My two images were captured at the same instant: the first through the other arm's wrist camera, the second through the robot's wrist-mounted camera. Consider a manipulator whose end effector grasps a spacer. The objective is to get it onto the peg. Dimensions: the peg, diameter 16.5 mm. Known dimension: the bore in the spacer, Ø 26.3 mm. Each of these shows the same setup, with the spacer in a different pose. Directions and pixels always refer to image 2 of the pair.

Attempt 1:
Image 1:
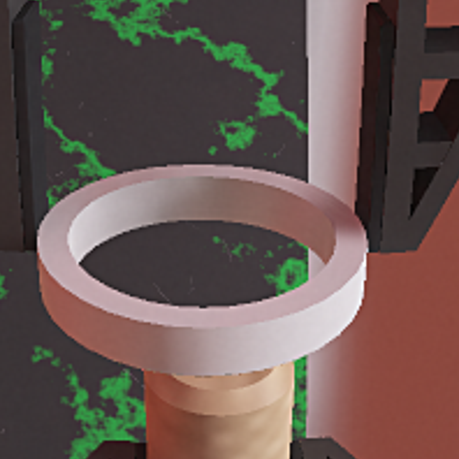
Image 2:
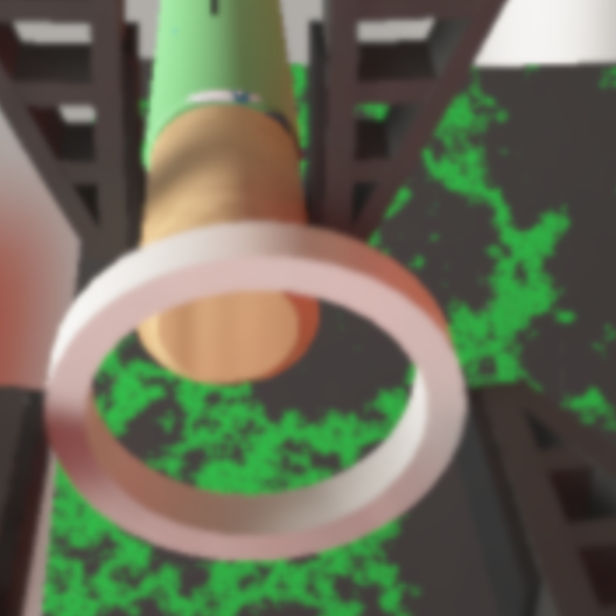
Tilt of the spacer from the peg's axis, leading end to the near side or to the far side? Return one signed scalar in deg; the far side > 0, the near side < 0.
+1

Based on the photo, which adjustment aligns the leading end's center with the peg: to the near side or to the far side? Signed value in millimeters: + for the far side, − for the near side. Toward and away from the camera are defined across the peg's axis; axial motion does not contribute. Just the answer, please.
+2.6

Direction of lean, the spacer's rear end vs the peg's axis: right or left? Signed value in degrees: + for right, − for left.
0

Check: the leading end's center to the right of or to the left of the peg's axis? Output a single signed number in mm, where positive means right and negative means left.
+2.0
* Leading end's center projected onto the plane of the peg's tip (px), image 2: (249, 305)

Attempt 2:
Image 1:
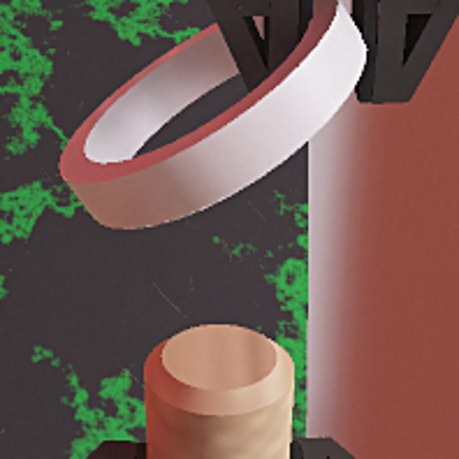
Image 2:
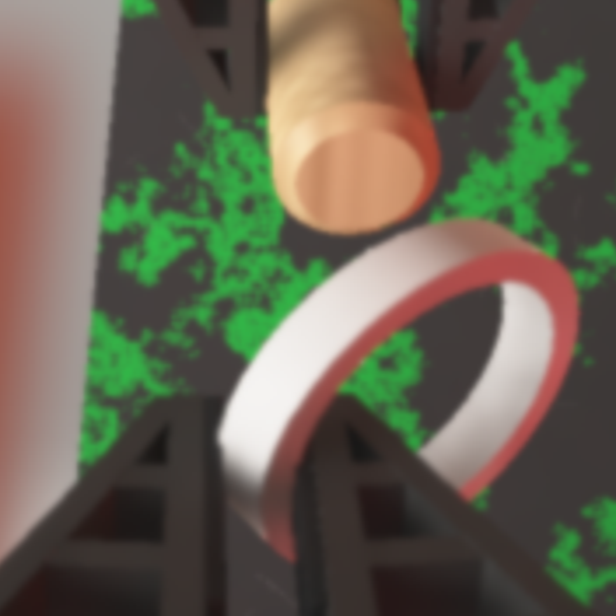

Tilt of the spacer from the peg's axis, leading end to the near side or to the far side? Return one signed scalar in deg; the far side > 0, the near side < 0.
-7

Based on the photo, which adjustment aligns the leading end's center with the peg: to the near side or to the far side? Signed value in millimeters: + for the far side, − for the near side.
-1.7

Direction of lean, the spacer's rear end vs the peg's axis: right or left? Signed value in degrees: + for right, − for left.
+32

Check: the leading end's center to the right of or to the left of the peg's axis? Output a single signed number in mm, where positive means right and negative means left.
-0.8
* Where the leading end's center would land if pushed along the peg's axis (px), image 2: (353, 195)

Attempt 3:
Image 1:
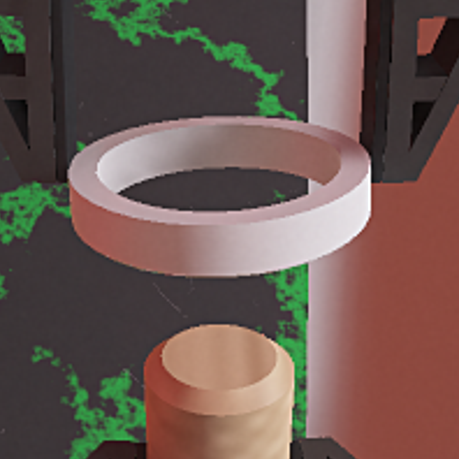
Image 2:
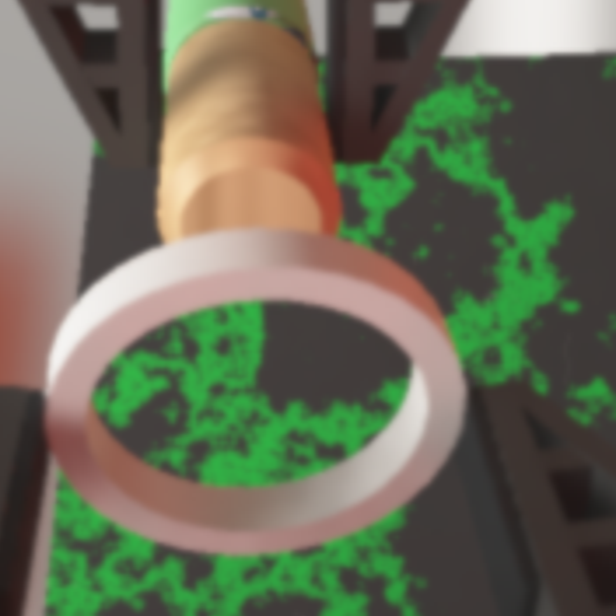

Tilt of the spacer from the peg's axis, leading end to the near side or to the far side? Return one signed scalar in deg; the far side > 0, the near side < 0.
-4

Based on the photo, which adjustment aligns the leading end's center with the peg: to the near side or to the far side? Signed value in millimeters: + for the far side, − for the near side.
-6.7

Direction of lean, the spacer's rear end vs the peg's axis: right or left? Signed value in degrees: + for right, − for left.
+2

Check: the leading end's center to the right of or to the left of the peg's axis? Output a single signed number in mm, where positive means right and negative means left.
-0.6
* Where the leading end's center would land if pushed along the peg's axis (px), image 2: (247, 286)

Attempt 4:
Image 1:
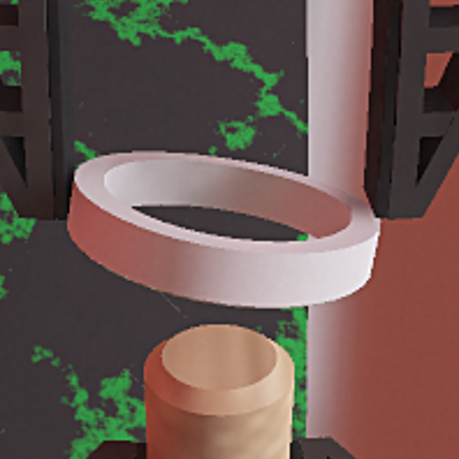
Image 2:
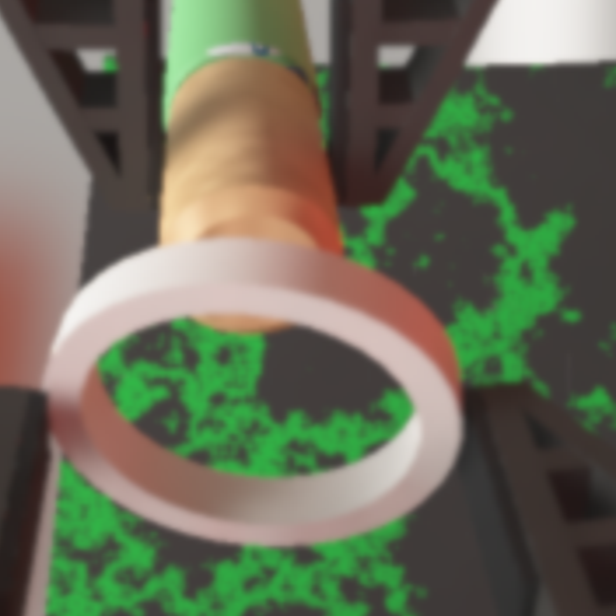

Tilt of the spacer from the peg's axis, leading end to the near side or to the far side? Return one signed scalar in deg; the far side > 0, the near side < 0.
-9

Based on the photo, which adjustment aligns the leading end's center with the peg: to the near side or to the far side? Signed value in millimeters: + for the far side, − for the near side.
-2.8

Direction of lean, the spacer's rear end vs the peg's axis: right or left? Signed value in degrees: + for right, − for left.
-10
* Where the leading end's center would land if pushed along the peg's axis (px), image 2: (252, 298)
